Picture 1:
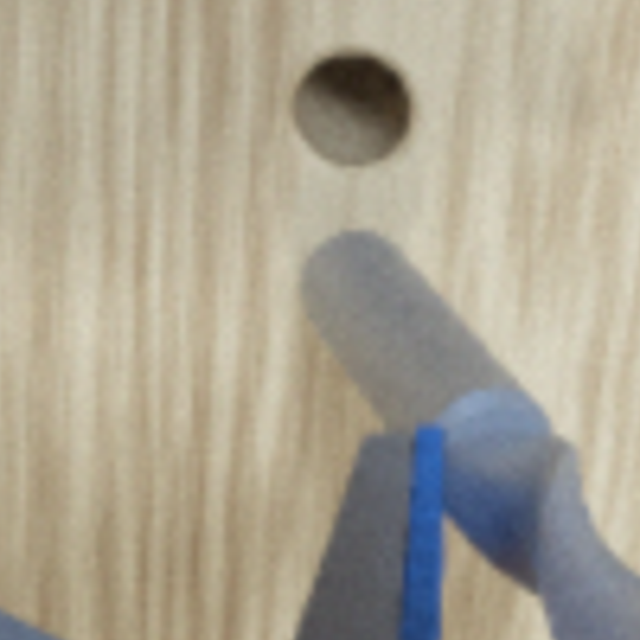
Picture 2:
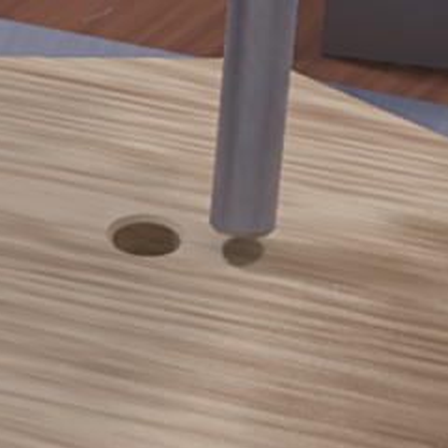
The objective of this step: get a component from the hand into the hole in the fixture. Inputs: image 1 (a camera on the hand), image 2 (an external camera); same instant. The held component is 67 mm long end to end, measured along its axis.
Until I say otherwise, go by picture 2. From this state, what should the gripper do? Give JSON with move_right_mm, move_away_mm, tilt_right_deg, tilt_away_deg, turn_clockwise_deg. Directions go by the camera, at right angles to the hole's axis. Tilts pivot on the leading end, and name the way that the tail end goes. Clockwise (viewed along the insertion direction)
{"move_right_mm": -11.2, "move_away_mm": 1.9, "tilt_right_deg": -1, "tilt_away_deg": -20, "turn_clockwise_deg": 0}
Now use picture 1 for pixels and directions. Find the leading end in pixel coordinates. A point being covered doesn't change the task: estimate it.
(351, 280)
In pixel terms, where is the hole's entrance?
(350, 113)
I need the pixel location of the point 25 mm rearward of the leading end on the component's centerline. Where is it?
(463, 421)
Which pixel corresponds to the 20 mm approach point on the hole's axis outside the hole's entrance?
(324, 215)
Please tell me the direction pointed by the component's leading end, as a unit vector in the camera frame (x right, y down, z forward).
[-0.34, -0.34, 0.88]
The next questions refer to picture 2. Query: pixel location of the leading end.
(241, 231)
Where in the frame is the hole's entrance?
(146, 235)
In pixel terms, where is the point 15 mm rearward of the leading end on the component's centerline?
(253, 105)
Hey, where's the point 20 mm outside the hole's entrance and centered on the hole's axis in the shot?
(154, 85)
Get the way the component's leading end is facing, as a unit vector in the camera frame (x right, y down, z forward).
[-0.07, 0.95, 0.30]
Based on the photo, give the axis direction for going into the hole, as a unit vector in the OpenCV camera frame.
[-0.03, 0.80, 0.60]
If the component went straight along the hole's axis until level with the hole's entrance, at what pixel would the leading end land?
(240, 249)
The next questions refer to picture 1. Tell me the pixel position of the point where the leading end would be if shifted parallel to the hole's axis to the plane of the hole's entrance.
(353, 267)
